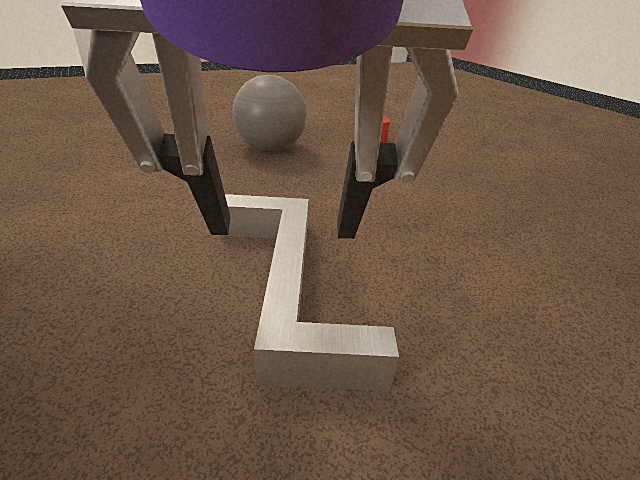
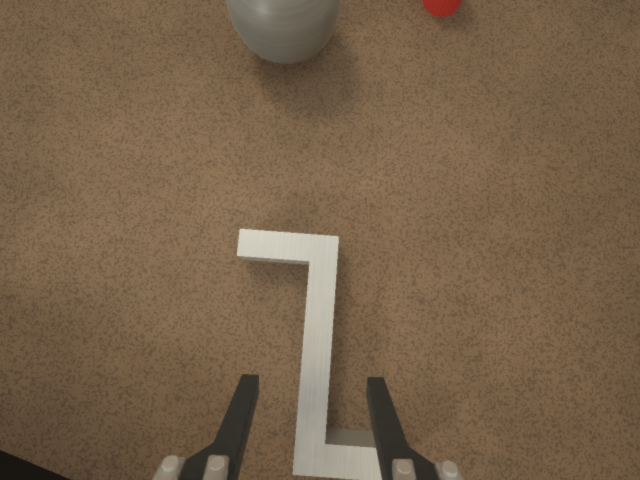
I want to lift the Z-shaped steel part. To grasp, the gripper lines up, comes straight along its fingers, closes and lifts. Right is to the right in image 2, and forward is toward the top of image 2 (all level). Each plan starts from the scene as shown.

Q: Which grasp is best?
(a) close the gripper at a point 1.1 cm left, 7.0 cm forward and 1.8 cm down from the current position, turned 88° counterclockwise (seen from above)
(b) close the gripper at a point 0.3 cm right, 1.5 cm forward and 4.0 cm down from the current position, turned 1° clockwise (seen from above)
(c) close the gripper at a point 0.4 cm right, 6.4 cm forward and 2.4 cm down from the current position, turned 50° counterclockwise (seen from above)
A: (b)
